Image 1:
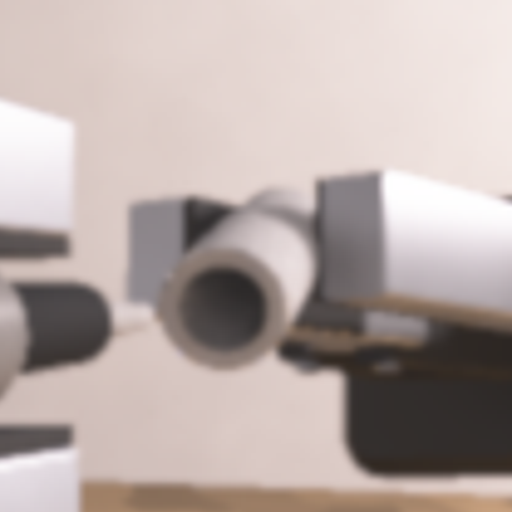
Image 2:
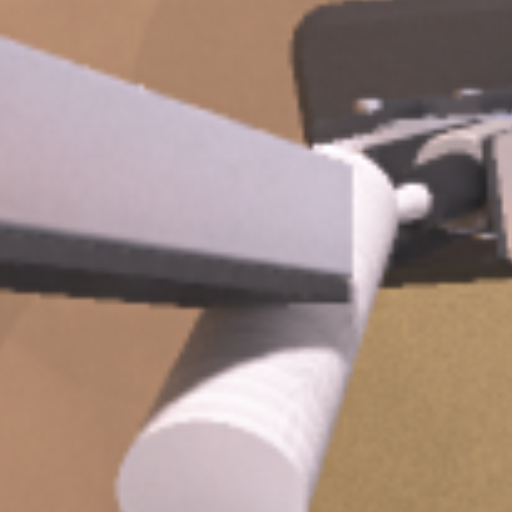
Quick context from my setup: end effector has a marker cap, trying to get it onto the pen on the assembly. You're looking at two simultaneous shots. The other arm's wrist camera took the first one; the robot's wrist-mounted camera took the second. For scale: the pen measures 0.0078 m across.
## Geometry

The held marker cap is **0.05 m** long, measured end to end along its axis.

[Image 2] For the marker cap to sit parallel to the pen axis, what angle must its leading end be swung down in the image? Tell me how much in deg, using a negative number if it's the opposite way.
19
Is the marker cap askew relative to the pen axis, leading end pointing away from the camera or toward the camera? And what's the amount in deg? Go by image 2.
5 degrees away
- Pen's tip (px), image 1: (141, 316)
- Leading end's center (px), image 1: (223, 309)
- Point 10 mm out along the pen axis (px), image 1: (193, 312)
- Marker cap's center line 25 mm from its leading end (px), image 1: (256, 267)
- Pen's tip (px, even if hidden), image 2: (378, 214)
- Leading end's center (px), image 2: (333, 207)
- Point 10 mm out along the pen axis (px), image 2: (342, 228)
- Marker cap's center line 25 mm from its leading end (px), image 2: (283, 327)
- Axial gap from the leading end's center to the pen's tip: 11.7 mm
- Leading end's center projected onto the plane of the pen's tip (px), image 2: (376, 191)
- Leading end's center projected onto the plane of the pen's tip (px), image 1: (165, 314)
